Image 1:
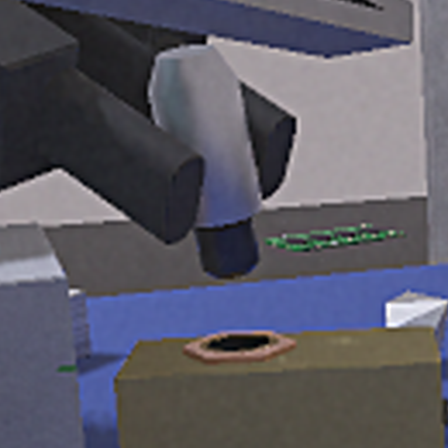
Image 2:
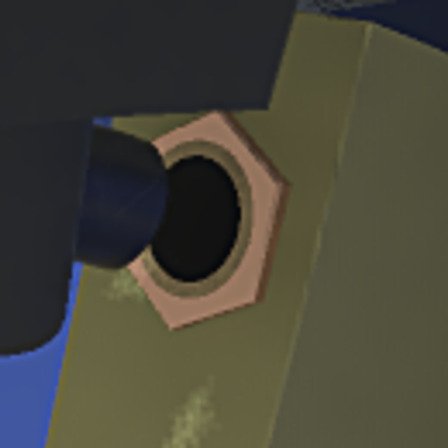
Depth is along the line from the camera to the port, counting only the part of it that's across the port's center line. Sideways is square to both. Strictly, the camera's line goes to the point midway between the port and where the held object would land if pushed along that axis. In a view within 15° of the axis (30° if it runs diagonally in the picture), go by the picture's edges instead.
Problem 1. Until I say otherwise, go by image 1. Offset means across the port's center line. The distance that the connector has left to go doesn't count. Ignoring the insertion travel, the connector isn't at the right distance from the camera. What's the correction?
Bring it closer to the camera.

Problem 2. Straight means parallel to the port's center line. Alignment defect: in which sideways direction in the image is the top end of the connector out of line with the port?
Left

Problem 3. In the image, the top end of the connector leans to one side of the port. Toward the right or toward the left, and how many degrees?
Toward the left, 7°

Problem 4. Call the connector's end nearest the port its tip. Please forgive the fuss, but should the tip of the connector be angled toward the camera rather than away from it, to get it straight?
Yes
